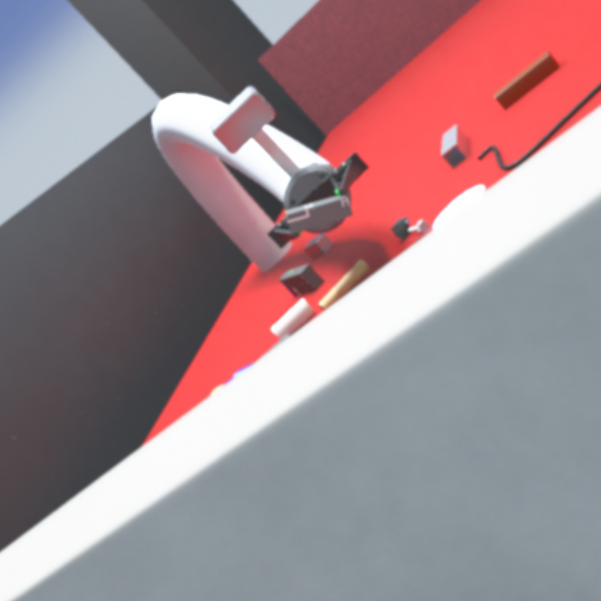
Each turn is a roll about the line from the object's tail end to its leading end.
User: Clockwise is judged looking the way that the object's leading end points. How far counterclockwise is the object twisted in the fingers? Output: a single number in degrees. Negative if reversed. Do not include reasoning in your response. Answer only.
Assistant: 27
